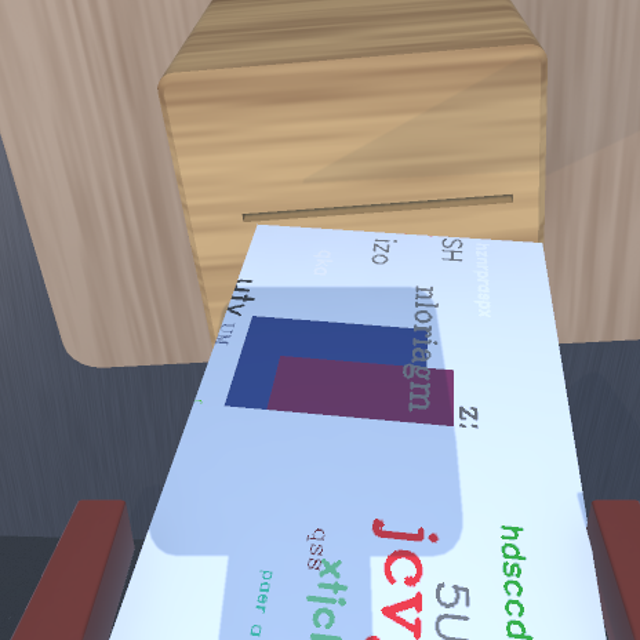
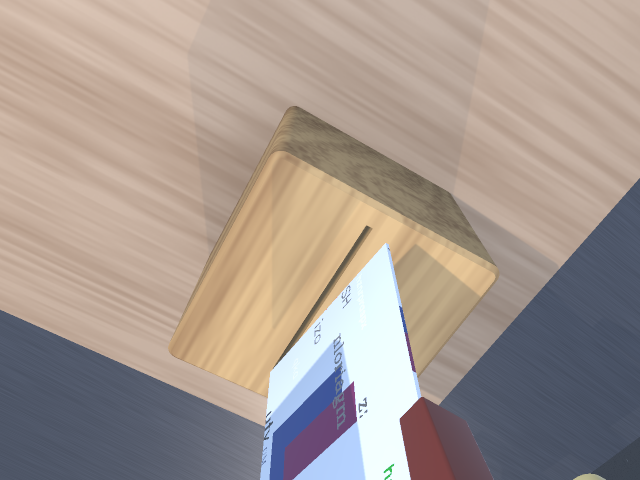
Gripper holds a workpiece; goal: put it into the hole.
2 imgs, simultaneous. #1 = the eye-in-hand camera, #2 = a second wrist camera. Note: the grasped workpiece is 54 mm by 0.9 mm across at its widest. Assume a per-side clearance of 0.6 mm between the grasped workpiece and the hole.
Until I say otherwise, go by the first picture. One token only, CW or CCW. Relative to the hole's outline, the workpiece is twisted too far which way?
CW
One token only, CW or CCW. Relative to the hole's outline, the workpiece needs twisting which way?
CCW
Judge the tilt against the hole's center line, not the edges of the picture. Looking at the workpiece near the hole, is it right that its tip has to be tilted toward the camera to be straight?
No
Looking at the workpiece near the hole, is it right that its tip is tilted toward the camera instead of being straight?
Yes
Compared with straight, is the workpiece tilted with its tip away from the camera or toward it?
It's tilted with its tip toward the camera.
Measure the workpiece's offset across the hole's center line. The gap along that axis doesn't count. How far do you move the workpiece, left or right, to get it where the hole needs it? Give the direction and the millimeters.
3.7 mm left
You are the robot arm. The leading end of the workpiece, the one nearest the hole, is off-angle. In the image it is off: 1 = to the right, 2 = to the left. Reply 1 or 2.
1
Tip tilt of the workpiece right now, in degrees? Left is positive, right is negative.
-6°
